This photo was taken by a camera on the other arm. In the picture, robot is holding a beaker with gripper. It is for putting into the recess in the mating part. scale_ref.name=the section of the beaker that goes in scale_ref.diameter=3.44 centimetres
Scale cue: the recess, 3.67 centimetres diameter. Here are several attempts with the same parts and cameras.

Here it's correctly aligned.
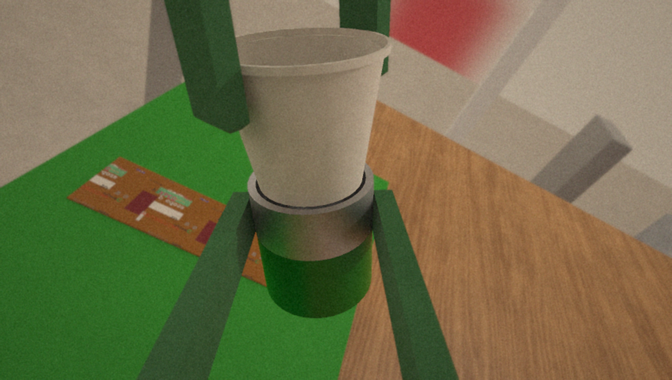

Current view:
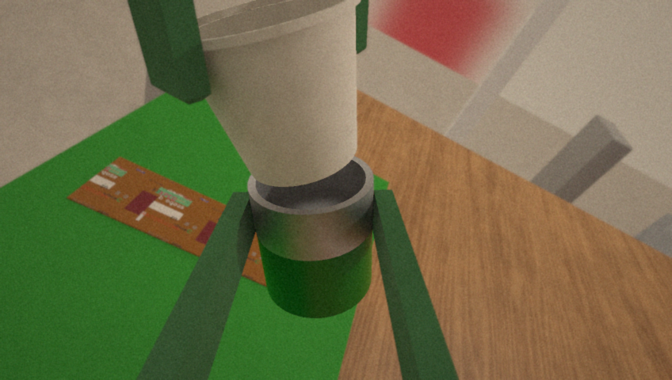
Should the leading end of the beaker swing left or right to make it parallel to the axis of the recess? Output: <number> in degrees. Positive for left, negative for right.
9
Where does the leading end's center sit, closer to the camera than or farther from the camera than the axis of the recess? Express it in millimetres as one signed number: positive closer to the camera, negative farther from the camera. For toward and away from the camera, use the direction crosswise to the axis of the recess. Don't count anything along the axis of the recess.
2
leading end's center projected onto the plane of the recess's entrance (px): [305, 180]

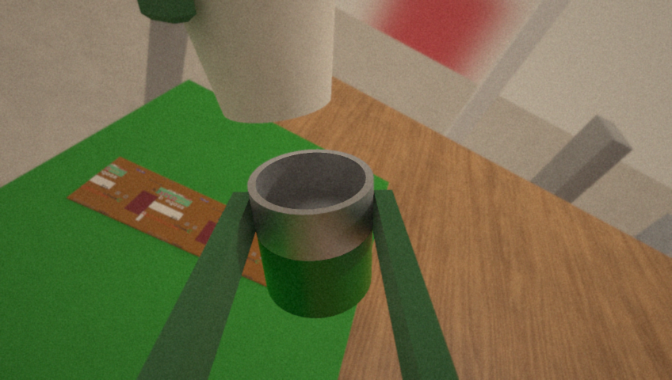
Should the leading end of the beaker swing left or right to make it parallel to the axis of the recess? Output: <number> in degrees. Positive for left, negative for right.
3
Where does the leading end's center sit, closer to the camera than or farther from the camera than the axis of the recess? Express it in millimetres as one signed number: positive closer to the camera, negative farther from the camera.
-10
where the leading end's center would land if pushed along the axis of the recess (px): [285, 166]

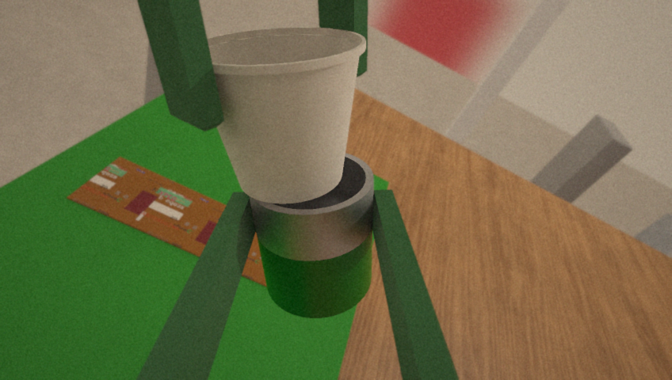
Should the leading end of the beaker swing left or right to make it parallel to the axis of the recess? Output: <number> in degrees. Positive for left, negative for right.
0
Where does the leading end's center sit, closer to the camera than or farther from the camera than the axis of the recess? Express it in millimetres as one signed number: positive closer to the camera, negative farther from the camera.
-3
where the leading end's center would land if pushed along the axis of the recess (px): [291, 175]

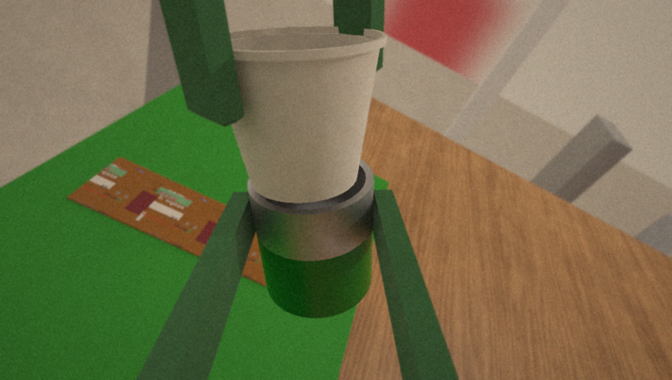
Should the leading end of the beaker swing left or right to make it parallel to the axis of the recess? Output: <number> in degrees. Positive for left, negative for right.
-1
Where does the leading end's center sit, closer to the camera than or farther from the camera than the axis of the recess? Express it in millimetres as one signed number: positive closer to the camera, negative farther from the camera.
2
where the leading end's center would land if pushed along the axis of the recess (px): [305, 180]

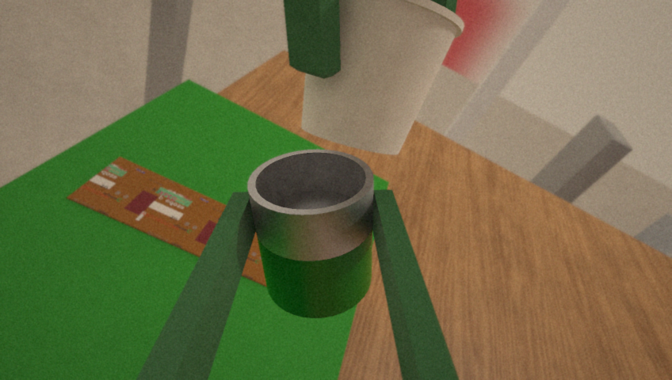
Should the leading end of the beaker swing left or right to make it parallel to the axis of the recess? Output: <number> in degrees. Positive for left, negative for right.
-17
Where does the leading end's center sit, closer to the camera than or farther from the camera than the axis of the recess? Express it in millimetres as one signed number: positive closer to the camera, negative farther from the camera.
-10
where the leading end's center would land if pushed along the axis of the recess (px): [350, 161]

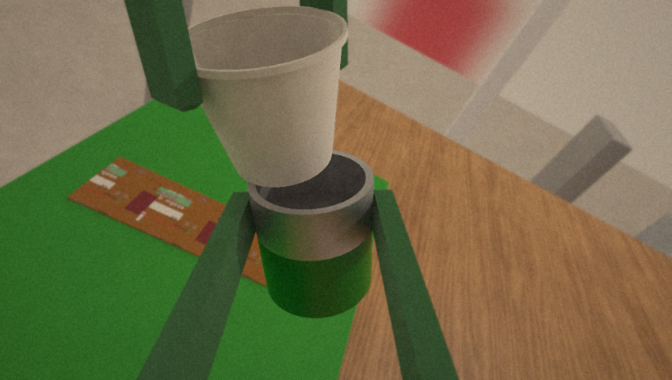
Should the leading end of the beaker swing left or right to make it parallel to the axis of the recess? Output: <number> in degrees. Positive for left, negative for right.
3
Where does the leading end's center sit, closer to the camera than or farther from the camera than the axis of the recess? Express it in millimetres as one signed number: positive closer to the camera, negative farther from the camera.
-12
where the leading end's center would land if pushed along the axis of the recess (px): [284, 162]

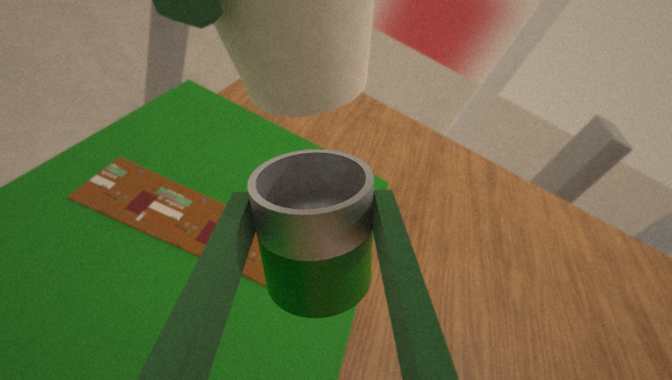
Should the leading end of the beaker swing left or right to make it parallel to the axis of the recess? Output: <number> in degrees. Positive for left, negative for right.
6
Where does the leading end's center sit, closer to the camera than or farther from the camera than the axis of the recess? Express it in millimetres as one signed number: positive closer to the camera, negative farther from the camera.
-2
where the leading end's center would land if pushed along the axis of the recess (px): [315, 173]
